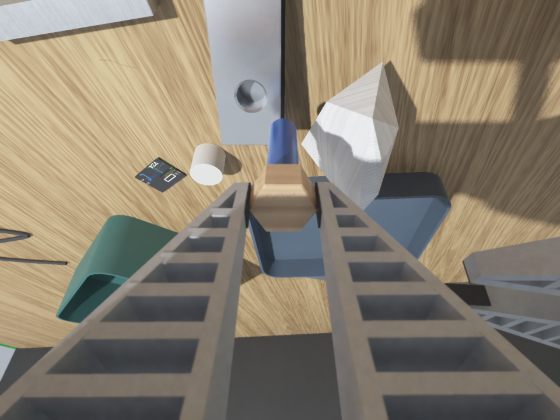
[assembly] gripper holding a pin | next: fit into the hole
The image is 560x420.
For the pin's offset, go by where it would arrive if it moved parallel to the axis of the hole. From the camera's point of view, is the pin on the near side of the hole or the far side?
The far side.

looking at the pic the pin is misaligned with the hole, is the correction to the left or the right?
to the left

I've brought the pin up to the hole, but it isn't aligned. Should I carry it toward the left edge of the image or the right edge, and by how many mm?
The left edge, 16.9 mm

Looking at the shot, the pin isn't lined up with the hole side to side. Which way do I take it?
Left
